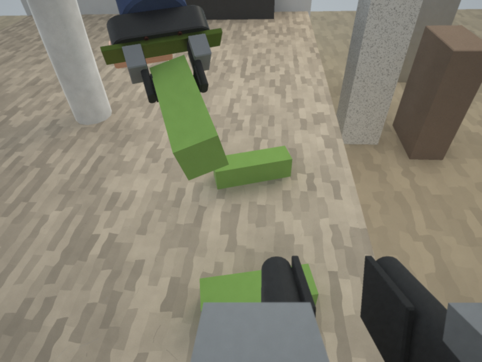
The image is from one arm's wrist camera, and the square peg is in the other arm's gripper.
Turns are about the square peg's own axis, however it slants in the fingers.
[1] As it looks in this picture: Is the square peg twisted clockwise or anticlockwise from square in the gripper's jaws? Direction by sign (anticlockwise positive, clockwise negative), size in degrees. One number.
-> 13

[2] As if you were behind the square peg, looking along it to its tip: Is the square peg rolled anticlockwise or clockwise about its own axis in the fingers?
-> clockwise
